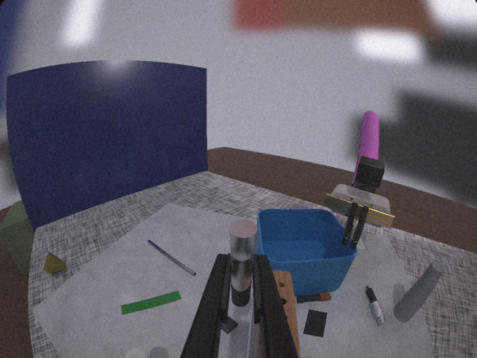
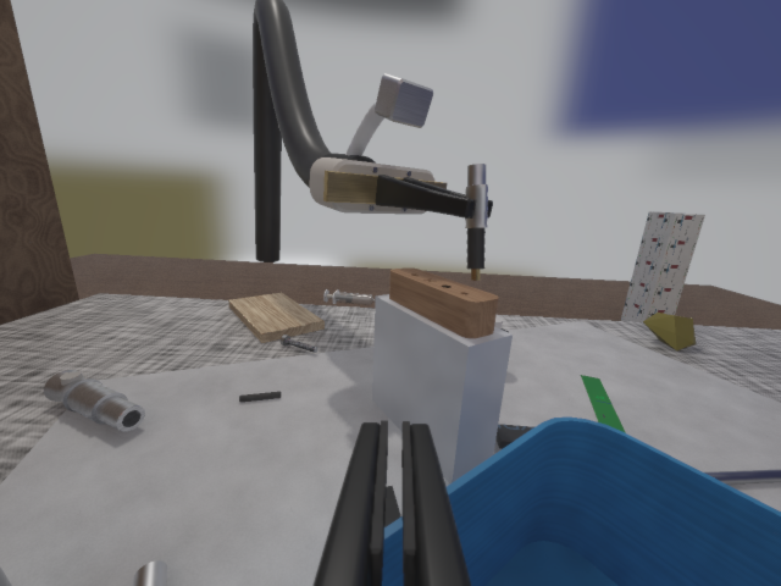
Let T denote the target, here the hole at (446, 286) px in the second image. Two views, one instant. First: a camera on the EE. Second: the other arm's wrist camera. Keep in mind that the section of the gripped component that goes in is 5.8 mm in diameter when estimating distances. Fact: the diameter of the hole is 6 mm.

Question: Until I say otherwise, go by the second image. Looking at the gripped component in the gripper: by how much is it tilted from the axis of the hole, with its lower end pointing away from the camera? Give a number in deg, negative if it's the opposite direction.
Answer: -4
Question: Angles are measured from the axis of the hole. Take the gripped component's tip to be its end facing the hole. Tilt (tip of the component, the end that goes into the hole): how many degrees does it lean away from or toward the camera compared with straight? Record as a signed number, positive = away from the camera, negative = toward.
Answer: -4°
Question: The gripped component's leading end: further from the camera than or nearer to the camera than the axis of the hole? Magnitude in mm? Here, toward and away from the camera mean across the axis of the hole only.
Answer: 22.5 mm further
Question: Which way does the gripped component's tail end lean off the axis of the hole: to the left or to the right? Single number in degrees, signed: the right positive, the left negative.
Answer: -6
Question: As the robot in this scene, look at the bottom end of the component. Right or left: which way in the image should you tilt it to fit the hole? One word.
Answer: left
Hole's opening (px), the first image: [282, 301]
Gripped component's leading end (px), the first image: [240, 303]
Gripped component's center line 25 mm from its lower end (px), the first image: [241, 285]
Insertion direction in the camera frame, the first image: [-0.01, 0.93, 0.36]
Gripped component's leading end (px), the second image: [475, 279]
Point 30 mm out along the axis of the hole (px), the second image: [451, 235]
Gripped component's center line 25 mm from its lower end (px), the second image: [475, 240]
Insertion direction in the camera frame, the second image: [-0.05, 0.96, 0.28]
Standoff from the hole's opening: 0.5 mm
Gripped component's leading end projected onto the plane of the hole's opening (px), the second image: [475, 280]
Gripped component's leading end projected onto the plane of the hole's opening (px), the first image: [240, 304]
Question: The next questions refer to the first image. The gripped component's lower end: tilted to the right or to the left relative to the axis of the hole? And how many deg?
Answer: 2° left
